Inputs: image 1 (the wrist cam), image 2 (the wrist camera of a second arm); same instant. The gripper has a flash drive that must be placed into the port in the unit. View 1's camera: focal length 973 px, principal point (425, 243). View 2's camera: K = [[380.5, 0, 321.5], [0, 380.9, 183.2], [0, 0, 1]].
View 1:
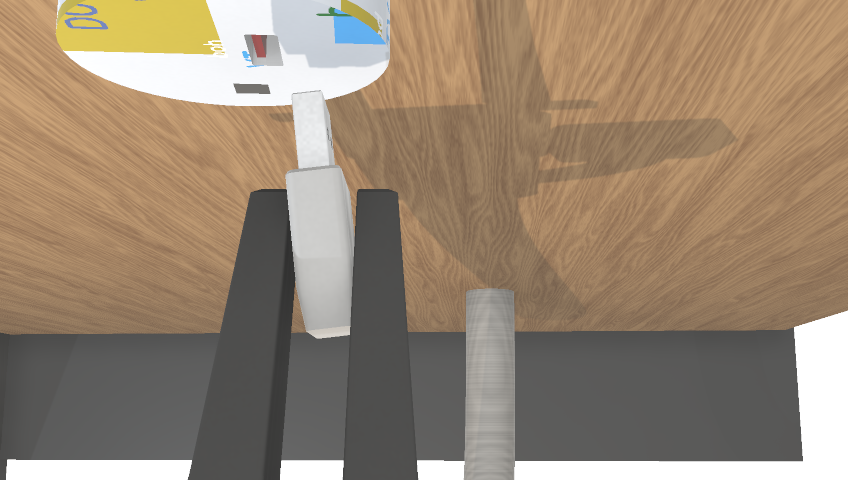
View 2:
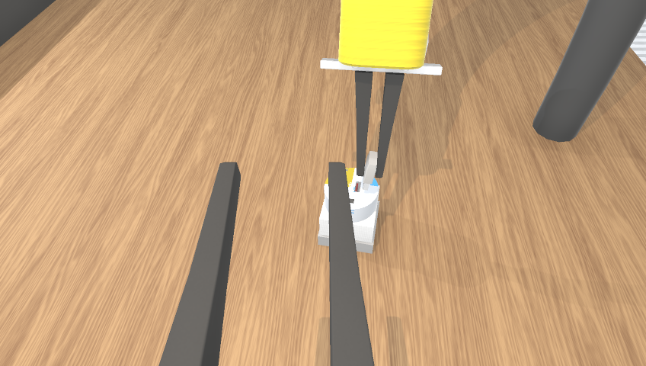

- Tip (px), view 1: (311, 103)
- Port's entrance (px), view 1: (264, 50)
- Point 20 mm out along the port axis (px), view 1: (260, 181)
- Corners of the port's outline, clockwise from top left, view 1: (243, 34), (277, 35), (283, 66), (252, 65)
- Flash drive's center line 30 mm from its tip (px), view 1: (331, 300)
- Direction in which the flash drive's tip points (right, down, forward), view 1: [-0.12, -0.98, 0.17]
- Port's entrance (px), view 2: (357, 186)
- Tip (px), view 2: (365, 184)
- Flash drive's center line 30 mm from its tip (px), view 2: (372, 161)
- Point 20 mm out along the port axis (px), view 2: (358, 171)
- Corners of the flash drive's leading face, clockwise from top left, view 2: (363, 179), (368, 180), (367, 190), (362, 189)
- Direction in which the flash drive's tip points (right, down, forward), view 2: [-0.09, 0.63, 0.77]
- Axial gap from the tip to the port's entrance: 7.2 mm
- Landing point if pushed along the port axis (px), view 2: (365, 190)
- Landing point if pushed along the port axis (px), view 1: (312, 58)
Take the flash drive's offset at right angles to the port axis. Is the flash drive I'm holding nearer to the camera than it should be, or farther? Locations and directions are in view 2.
It's nearer than it should be.
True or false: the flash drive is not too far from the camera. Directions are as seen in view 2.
True
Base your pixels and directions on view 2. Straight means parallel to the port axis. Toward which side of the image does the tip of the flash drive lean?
Left
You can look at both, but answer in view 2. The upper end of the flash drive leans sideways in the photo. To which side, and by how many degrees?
Right, 7°
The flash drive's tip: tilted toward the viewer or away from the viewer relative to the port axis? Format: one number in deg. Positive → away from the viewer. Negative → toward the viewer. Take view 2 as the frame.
+1
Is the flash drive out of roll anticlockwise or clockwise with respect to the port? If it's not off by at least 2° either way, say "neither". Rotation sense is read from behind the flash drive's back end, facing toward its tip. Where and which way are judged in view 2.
Anticlockwise
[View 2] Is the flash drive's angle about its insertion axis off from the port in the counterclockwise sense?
Yes.
